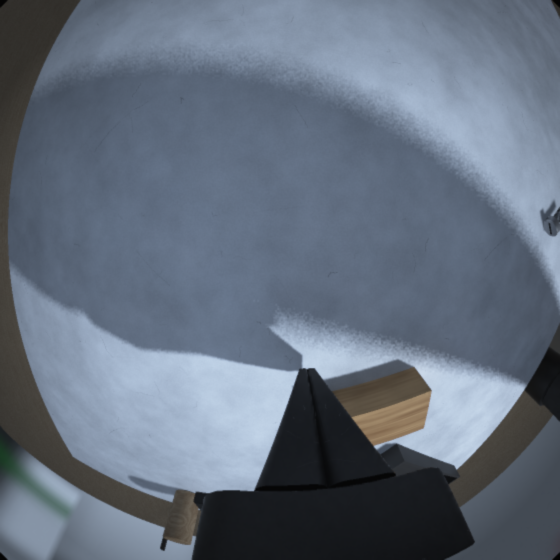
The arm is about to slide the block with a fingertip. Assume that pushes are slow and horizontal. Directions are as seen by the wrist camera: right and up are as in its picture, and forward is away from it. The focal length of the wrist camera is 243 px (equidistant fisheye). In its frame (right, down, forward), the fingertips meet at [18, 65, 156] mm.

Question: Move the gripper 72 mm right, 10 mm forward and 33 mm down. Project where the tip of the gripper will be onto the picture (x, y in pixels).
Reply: [390, 400]

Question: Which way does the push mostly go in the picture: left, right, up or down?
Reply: right

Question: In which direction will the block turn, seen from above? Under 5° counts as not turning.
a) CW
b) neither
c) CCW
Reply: a

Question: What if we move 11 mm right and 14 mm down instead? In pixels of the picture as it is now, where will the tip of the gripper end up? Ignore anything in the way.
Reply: [321, 392]

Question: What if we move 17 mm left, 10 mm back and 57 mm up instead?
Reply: [282, 293]

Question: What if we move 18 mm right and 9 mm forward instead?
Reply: [329, 369]
